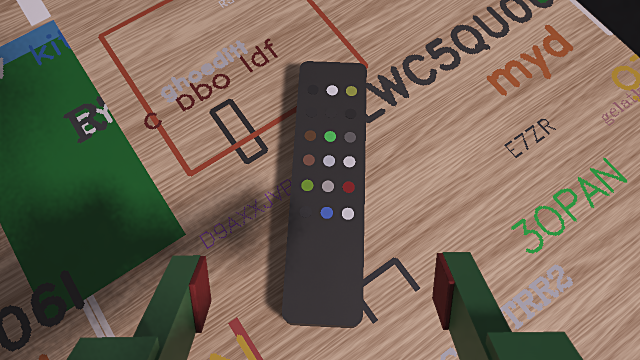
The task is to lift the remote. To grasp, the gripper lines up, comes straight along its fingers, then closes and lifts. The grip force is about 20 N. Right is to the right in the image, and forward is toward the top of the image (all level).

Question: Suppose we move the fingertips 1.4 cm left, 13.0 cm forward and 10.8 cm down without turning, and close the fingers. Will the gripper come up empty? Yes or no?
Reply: Yes

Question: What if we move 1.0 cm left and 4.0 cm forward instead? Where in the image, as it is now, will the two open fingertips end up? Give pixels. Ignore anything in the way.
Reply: (190, 167) and (397, 164)

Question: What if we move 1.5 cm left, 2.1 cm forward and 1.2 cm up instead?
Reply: (161, 208) and (391, 205)

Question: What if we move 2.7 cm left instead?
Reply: (130, 278) and (355, 275)

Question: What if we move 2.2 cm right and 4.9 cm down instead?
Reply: (284, 296) and (460, 294)

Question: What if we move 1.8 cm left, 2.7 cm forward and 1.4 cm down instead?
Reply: (175, 213) and (372, 211)

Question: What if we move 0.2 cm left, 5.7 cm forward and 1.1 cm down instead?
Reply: (221, 139) and (411, 137)

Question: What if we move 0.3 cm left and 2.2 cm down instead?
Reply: (213, 287) and (413, 285)

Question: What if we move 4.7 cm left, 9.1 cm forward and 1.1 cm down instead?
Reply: (121, 67) and (300, 64)
